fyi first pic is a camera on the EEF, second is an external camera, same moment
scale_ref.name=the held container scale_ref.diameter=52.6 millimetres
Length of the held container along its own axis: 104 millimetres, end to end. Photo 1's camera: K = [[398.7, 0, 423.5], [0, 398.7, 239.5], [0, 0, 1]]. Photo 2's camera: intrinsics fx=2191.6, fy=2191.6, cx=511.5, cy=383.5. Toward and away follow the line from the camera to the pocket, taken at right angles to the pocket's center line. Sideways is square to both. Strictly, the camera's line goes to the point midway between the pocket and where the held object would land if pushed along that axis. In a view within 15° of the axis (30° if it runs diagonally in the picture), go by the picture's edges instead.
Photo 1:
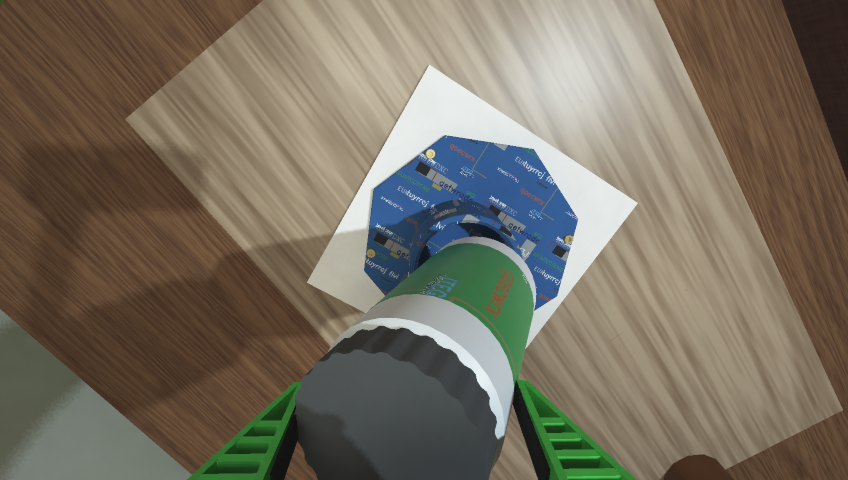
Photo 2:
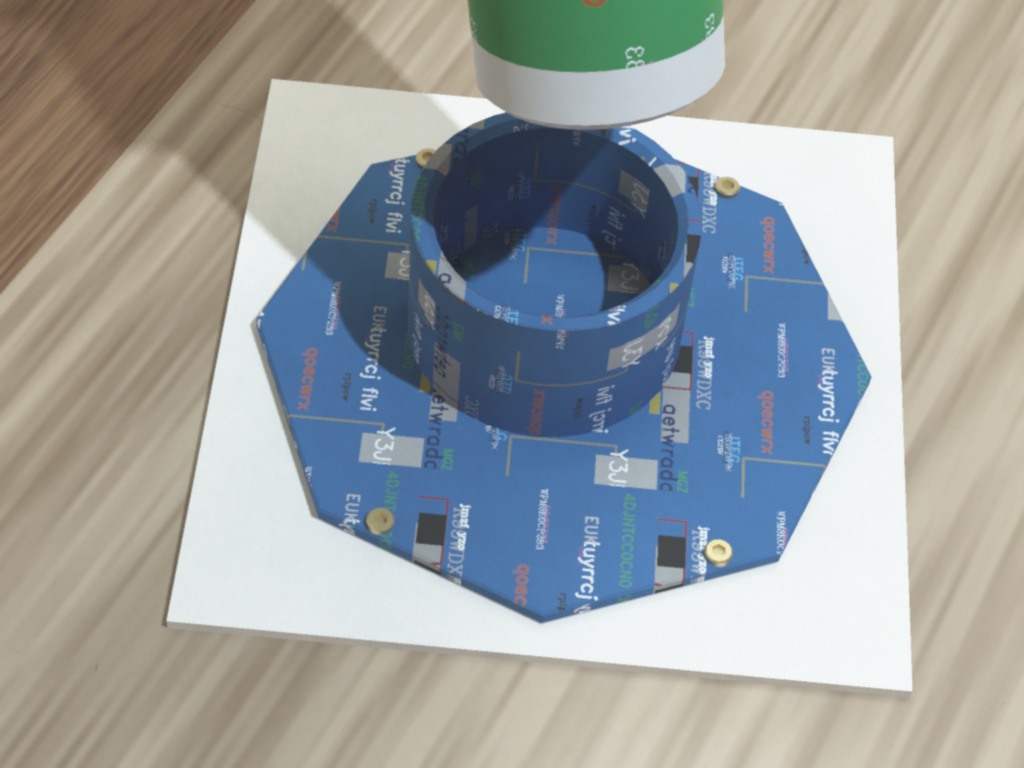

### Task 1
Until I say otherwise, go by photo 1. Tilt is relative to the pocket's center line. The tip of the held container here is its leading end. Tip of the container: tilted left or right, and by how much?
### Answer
Right by 19°
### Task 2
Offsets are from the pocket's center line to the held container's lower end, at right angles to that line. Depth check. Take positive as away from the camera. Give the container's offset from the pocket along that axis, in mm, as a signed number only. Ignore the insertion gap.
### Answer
-6.3
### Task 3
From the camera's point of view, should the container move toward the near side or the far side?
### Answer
Toward the far side.
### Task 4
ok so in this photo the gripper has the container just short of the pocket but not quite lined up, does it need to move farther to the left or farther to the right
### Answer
farther to the left
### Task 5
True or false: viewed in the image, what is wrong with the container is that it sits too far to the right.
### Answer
True
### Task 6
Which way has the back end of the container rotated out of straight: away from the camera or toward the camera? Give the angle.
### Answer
Toward the camera, 10°
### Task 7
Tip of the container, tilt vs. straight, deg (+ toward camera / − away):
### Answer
-10°
